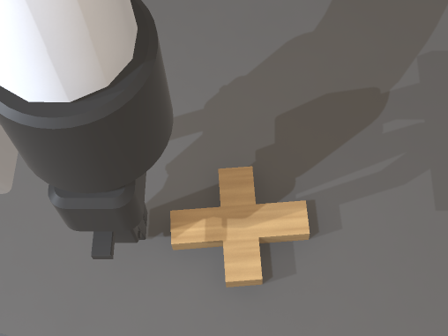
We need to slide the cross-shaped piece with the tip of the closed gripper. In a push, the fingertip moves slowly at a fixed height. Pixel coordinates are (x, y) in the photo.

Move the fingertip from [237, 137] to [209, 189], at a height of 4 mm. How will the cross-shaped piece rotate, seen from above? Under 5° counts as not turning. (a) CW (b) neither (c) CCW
c
